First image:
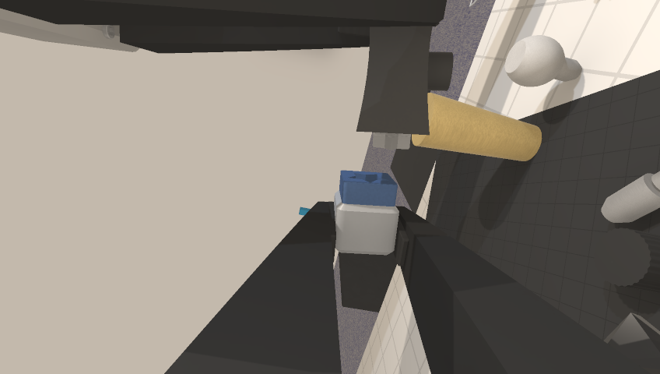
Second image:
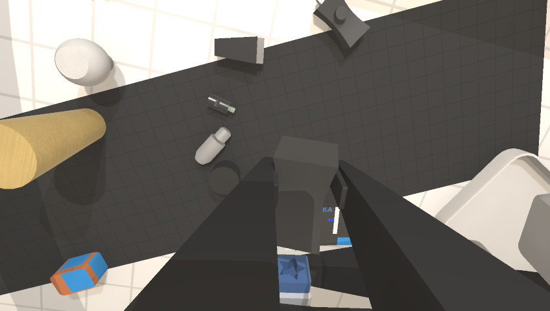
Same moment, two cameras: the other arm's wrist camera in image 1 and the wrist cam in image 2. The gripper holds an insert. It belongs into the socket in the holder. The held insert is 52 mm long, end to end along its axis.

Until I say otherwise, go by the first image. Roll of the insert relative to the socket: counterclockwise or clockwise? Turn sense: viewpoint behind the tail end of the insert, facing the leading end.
Clockwise
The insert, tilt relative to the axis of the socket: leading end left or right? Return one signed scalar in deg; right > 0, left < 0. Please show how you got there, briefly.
Leading end at [390, 147]
30 mm back along its center line: [398, 49]
If it were straight, that would be at [402, 49]
The difference has a component of 4.0 px left
At about 3.34 px/mm, that's 4.0 / 3.34 = 1.2 mm
Its tail end leans asin(1.2 / 30) = 2° that way, so its leading end points right
=> 2
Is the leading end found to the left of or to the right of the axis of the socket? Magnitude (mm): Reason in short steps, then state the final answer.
Leading end at [390, 147], socket at [367, 177]
Gap along the axis ≈ 10.7 mm
Pushed straight in, it lands at [386, 179]
Its miss has a component of 19.6 px right
Scale that way ≈ 3.0 px/mm
Offset = 19.6 / 3.0 = 6.5 mm
=> Right, 6.5 mm
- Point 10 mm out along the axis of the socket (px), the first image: [370, 147]
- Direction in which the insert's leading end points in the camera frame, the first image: [-0.03, 0.96, 0.27]
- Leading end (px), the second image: [293, 241]
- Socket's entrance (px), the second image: [291, 267]
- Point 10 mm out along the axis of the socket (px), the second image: [293, 252]
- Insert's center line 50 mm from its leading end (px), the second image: [307, 153]
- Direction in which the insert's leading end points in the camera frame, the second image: [-0.08, 0.87, 0.48]
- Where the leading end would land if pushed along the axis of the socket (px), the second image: [291, 257]
